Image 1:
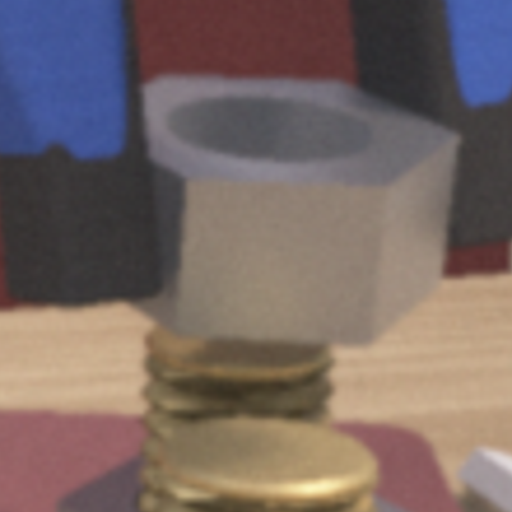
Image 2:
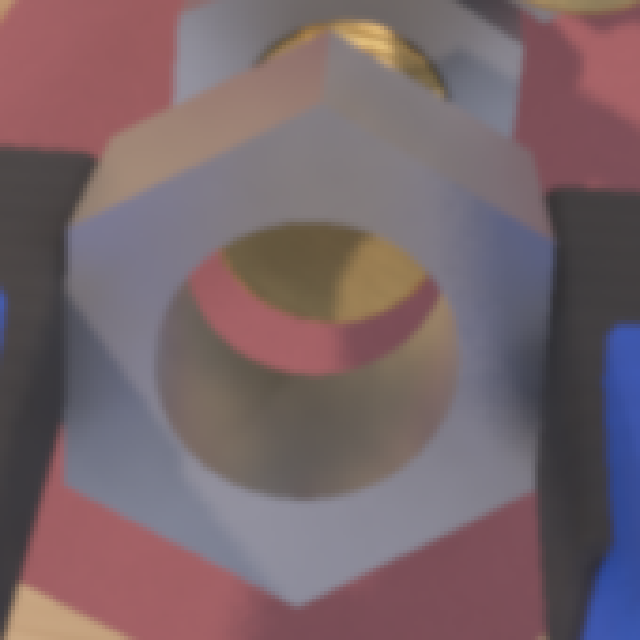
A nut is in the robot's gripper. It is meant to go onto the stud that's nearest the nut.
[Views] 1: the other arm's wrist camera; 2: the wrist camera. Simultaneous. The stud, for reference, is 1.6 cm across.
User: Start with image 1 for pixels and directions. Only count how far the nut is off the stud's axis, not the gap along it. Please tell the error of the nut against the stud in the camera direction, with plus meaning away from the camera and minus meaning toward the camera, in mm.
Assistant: -0.9 mm
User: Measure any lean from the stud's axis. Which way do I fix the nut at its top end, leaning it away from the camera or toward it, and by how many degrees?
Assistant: Away from the camera, 6.9°
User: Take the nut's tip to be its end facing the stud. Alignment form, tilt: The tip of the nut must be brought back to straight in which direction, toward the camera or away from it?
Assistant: The tip must be brought back 6.9° toward the camera.
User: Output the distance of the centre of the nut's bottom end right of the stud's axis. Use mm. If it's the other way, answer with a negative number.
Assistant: 1.1
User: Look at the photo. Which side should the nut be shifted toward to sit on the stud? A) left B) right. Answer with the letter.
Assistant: A
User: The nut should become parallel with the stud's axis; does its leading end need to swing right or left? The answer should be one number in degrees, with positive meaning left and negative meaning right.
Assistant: -2.9
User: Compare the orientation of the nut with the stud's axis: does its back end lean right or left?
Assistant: Right
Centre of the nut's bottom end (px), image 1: (254, 280)
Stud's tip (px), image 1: (238, 337)
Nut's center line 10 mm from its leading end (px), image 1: (264, 168)
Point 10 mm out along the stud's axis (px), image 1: (241, 223)
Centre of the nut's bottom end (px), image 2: (319, 254)
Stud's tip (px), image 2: (330, 228)
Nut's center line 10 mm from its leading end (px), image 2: (311, 331)
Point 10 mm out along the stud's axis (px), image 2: (318, 316)
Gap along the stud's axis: 5.4 mm
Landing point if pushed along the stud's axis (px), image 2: (325, 209)
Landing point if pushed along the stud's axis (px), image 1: (252, 341)
